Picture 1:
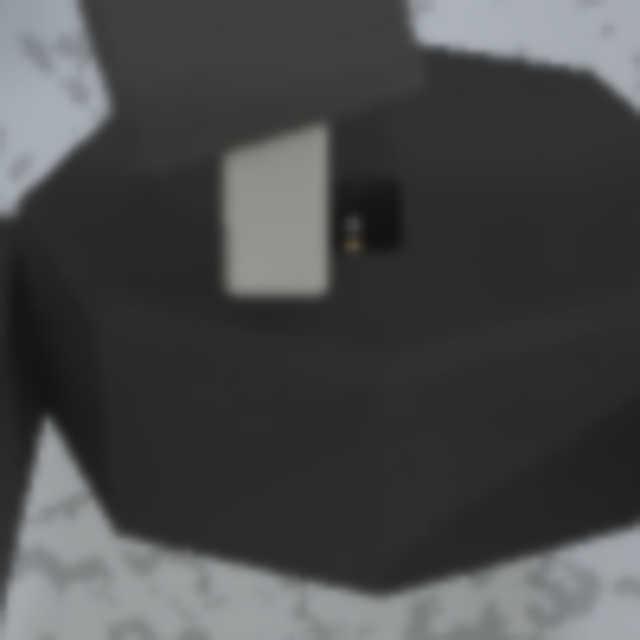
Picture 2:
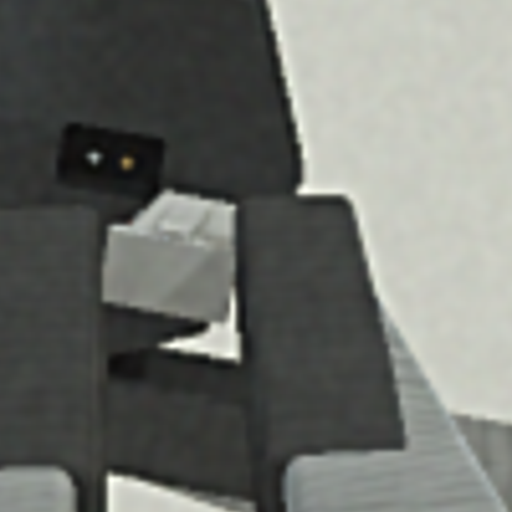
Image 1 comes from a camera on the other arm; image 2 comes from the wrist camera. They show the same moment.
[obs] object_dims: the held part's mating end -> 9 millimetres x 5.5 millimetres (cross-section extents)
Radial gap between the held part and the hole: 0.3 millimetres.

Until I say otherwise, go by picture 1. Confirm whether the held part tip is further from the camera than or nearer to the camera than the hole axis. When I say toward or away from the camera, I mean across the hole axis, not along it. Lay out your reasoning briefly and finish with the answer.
Tip at (279, 265), hole at (352, 213)
Gap along the axis ≈ 1.9 mm
Pushed straight in, it lands at (280, 294)
Its miss has a component of 78.7 px nearer to the camera
Scale that way ≈ 8.27 px/mm
Offset = 78.7 / 8.27 = 9.5 mm
Final answer: Nearer

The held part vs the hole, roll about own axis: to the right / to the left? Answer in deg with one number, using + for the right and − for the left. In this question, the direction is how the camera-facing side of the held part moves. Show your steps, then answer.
Across its tip, its midline runs from (231, 266) to (326, 264)
Matched to the hole, that would run from (231, 266) to (326, 264)
So it's rolled about 0°
Final answer: 0

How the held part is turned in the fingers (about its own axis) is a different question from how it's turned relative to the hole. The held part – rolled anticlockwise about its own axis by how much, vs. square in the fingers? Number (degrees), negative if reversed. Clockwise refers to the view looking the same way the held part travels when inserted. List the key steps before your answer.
Across its tip, its midline runs from (231, 266) to (326, 264)
Square in the fingers, that would run from (232, 270) to (325, 261)
So it's rolled about 12° clockwise
Final answer: -12

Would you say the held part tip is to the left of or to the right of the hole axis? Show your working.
Tip at (279, 265), hole at (352, 213)
Gap along the axis ≈ 1.9 mm
Pushed straight in, it lands at (280, 294)
Its miss has a component of 75.2 px to the left
Scale that way ≈ 16.81 px/mm
Offset = 75.2 / 16.81 = 4.5 mm
Final answer: Left

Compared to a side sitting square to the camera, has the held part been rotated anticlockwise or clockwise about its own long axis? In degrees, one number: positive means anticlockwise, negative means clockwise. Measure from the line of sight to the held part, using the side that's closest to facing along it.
-2
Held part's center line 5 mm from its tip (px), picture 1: (276, 184)
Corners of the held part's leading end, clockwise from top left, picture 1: (234, 237), (327, 236), (326, 295), (227, 297)
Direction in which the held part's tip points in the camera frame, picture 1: [0.02, 0.94, 0.35]
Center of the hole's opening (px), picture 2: (109, 162)
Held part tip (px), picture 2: (206, 229)
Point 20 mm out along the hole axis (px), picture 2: (92, 206)
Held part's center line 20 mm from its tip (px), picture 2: (168, 275)
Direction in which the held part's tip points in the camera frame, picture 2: [0.16, -0.15, 0.98]
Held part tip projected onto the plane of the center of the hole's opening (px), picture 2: (207, 225)

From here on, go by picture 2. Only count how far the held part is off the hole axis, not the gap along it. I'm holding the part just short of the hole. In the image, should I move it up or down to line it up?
up

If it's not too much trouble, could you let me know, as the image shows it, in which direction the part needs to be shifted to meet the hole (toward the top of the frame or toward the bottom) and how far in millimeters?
Toward the top of the frame, 5.8 mm
